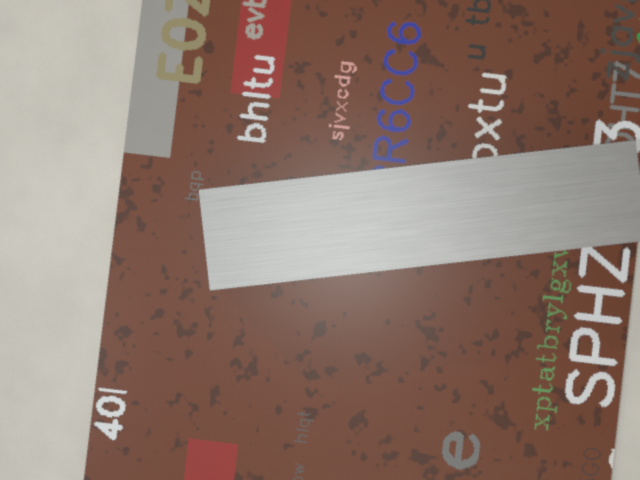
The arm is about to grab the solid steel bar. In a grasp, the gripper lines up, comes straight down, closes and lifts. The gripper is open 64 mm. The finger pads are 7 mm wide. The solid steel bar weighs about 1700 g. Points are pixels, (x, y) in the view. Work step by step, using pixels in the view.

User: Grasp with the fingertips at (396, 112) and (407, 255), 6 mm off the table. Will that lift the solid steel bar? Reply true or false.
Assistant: Way in: a finger hits the solid steel bar at (405, 257).
Answer: false
